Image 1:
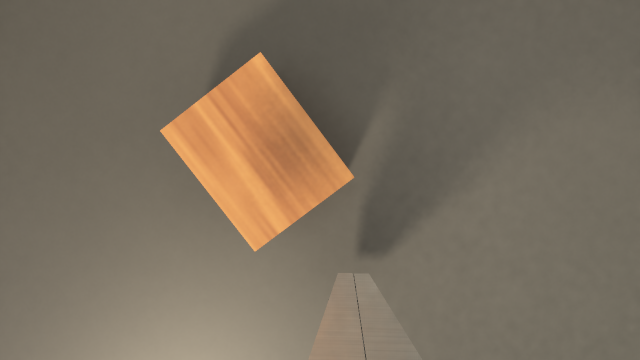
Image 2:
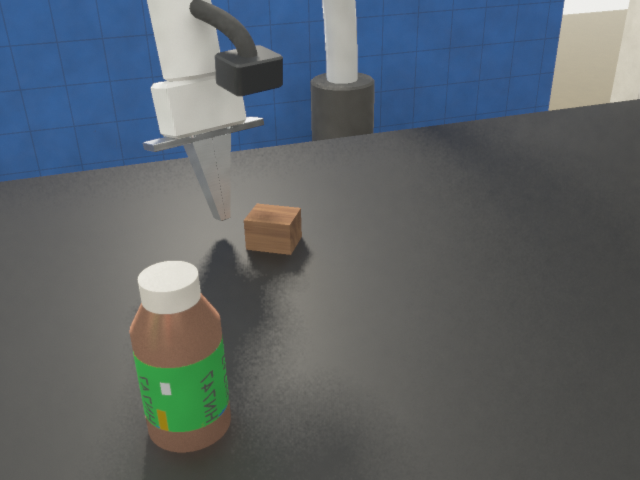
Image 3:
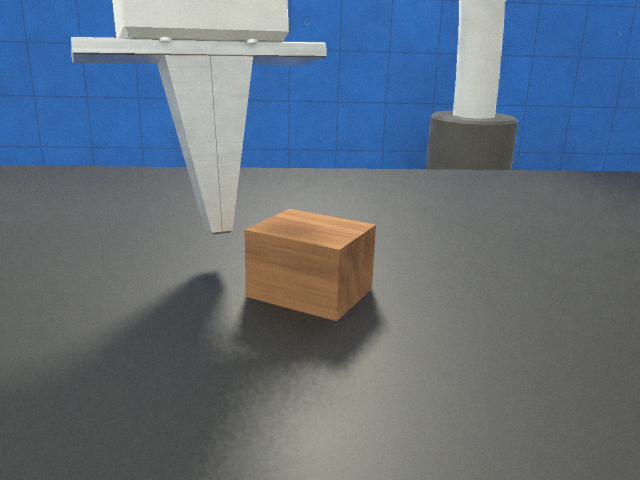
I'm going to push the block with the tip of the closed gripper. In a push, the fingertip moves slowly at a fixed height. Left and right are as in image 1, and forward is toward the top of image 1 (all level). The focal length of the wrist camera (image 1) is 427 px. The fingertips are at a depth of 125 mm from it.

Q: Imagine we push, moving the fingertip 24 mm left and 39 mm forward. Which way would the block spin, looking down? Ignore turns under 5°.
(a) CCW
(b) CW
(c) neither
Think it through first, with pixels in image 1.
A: The push goes from [352, 293] to [268, 158].
In image 1, it goes mostly up.
The center of mass is at [264, 152].
The push's line passes through the center of mass.
Pushing up, through the center of mass, slides it with almost no turn.
Answer: c
